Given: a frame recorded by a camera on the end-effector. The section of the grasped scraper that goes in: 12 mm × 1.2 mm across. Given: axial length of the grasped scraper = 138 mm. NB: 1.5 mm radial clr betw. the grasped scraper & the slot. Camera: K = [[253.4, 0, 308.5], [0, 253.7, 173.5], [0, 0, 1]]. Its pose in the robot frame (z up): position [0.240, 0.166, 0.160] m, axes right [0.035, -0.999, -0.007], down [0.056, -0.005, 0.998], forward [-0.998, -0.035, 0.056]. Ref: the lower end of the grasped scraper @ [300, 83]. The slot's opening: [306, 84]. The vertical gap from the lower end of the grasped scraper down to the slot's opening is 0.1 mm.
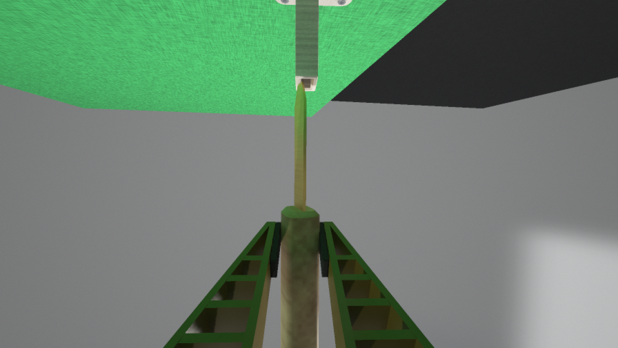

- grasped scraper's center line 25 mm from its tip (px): [300, 145]
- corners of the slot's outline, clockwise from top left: [301, 79], [311, 79], [310, 90], [301, 89]
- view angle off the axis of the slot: 74 deg
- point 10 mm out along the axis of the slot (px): [305, 109]
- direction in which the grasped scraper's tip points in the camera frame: [0.01, -1.00, -0.06]
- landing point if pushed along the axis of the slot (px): [300, 83]
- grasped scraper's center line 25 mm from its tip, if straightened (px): [300, 145]

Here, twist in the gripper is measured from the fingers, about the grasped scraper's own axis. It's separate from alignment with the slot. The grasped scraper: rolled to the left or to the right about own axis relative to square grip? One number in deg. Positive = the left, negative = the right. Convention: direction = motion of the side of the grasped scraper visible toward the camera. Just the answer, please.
-18

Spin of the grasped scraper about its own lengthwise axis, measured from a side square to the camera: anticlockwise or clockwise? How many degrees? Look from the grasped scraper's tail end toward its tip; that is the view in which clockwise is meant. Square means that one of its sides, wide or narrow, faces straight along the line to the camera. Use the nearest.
clockwise, 18 deg

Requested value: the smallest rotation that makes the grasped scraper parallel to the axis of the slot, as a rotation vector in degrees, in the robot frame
[0, 0, 0]

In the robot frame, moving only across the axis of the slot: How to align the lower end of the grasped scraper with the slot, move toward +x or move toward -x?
-x

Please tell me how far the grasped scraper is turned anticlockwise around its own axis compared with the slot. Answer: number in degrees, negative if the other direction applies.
-18

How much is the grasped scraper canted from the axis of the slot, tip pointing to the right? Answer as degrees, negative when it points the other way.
0

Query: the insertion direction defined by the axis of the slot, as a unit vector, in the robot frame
[0.00, 0.00, -1.00]

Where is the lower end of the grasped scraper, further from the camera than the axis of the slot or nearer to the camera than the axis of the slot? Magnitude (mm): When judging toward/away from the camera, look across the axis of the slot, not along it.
nearer, 2.4 mm

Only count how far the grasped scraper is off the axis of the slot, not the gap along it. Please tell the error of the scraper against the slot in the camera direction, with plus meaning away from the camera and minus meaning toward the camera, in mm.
-2.4 mm
